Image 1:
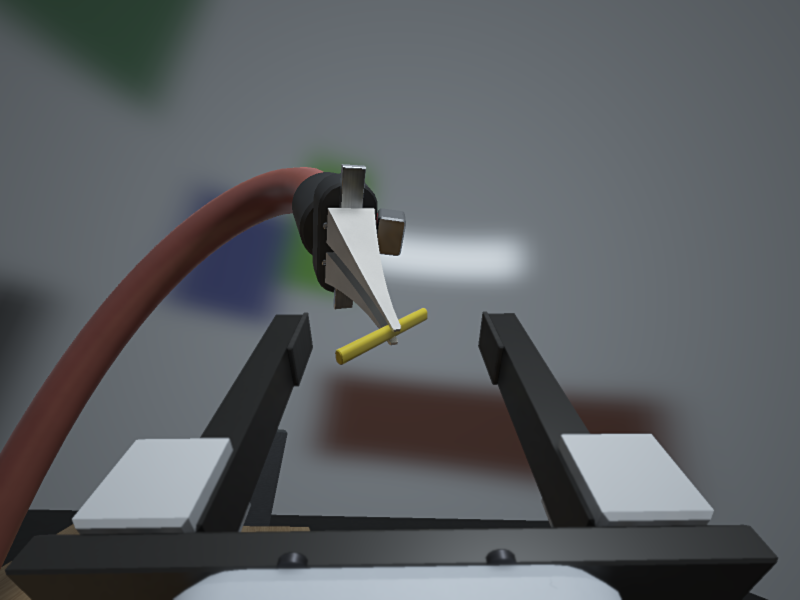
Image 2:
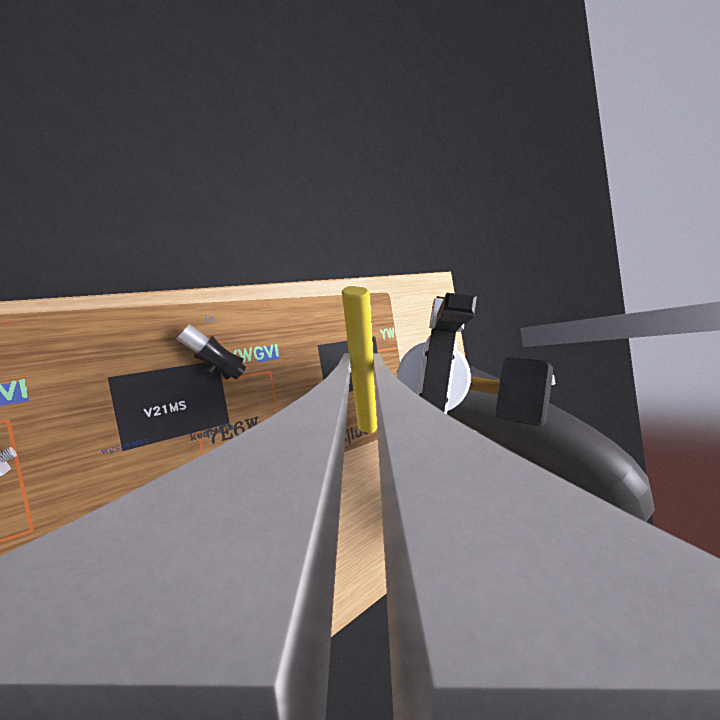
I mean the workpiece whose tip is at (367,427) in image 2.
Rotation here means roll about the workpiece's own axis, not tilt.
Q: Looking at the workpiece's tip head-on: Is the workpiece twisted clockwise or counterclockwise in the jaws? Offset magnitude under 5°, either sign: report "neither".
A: counterclockwise
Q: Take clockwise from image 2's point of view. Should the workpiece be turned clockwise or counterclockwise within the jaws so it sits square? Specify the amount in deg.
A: counterclockwise, 18.2°
